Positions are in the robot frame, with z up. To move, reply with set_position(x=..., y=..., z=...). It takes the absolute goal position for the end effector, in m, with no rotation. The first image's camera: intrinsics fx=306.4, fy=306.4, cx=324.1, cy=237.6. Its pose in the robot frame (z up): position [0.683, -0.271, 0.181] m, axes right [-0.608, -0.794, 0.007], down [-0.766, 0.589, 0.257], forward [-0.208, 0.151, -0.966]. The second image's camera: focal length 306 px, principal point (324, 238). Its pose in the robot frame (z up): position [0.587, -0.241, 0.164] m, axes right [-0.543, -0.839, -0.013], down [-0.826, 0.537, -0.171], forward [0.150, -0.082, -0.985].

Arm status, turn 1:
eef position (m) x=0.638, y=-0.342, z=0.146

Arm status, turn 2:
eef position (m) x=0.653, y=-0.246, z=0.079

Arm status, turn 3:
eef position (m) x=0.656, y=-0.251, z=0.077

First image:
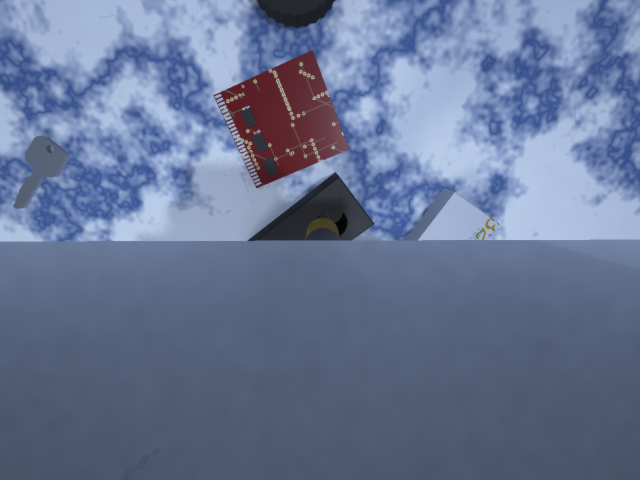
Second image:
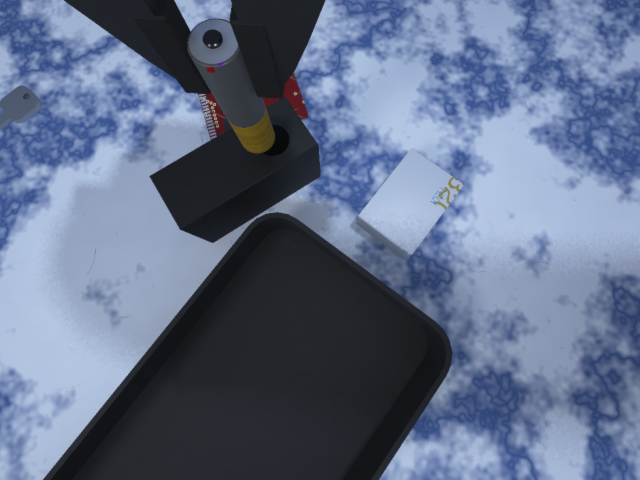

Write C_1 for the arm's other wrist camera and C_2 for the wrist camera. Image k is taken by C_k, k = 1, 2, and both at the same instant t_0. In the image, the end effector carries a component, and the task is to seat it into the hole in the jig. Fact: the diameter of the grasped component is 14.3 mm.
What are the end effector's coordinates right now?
x=0.656, y=-0.251, z=0.077
